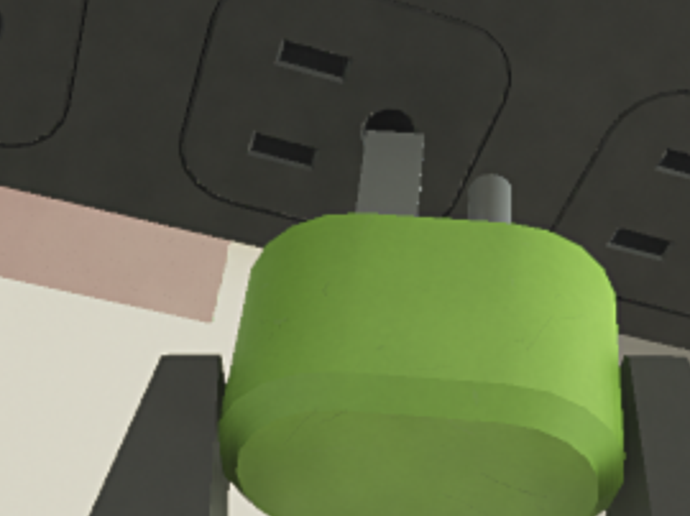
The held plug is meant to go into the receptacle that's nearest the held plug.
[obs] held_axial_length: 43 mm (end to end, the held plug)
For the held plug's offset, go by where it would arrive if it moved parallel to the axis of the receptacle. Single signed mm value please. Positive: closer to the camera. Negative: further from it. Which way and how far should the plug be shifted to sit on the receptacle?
4.1
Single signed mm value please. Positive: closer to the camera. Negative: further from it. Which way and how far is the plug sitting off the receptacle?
-4.1
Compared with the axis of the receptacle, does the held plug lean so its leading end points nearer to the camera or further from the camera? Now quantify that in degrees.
Nearer, 1°
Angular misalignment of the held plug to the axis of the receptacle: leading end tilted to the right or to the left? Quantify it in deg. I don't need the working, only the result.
Right, 6°
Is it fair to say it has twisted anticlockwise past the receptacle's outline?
Yes
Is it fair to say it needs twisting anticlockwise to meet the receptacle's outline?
No
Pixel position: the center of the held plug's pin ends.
[438, 184]
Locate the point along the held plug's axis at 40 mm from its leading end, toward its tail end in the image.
[417, 461]
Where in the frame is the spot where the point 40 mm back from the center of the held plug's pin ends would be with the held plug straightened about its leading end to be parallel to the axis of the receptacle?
[460, 456]
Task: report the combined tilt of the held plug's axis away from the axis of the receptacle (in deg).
6°
